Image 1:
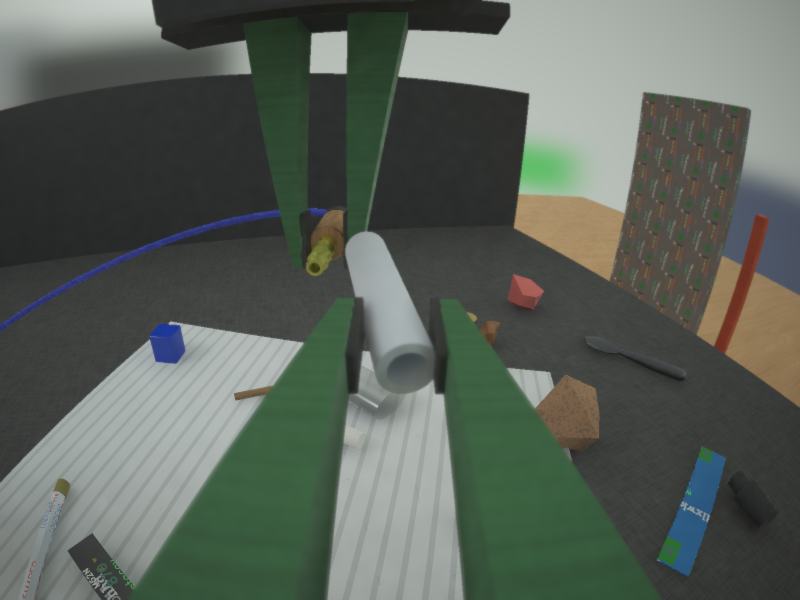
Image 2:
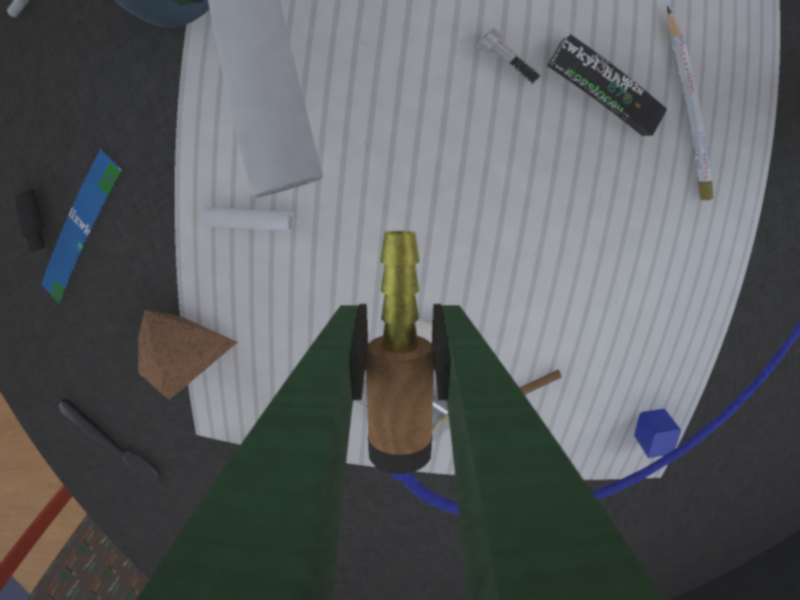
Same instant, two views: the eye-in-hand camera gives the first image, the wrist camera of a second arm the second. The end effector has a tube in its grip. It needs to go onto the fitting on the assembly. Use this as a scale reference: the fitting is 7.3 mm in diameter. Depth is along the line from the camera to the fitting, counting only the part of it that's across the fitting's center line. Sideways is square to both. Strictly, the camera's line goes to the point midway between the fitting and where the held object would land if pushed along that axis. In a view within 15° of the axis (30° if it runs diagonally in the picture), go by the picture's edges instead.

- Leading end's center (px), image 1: [365, 250]
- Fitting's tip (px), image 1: [314, 267]
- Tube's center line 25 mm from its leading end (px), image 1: [379, 291]
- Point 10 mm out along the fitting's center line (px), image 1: [307, 281]
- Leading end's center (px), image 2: [288, 188]
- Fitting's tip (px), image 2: [400, 232]
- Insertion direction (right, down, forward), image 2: [0.00, 0.95, 0.31]
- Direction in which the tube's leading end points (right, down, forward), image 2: [0.24, 0.93, 0.26]
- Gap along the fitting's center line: 9.1 mm
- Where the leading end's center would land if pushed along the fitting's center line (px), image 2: [290, 243]
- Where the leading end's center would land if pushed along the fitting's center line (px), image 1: [368, 239]

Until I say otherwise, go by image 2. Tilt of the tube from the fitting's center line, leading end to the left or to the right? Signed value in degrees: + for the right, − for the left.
+13

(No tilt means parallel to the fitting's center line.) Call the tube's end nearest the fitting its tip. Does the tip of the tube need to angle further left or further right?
Further left

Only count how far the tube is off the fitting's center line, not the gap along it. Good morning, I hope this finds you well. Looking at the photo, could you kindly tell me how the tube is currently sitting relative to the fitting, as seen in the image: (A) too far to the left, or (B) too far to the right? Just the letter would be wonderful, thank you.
A

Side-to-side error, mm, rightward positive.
-18.8 mm

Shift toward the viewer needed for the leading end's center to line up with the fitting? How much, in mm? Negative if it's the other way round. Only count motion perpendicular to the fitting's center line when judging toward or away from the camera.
-7.5

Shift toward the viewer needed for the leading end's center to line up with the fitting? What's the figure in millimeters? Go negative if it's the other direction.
-7.5

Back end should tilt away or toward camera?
toward

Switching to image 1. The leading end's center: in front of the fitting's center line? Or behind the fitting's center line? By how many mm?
In front, 16.2 mm

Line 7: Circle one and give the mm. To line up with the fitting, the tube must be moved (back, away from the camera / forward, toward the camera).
Back, away from the camera, 16.2 mm
